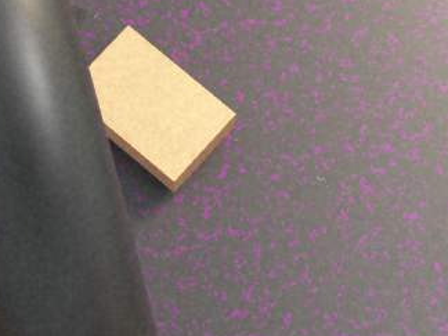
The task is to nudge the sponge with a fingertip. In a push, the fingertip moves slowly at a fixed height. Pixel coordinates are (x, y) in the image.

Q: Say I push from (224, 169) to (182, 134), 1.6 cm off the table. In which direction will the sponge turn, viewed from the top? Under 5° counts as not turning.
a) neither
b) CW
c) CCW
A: a
